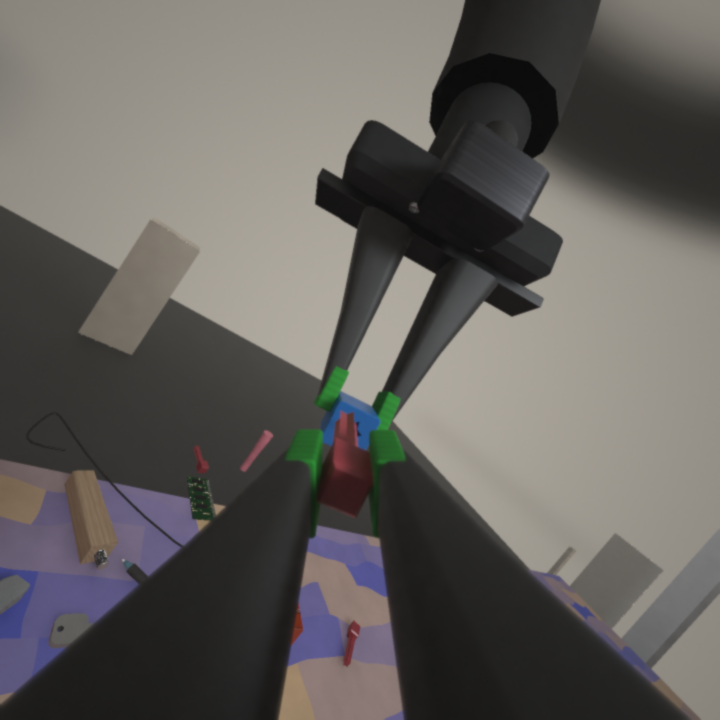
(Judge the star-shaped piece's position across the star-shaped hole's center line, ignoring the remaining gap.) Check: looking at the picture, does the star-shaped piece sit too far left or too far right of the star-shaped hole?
Too far left

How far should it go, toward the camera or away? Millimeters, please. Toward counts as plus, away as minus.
-7 mm

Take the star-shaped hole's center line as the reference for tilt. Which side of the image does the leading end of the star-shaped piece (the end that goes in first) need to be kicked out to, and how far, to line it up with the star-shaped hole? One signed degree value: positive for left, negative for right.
4°

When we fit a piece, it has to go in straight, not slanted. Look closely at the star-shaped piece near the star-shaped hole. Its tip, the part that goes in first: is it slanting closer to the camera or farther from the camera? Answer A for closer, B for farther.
A

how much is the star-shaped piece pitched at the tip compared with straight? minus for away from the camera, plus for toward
+2°
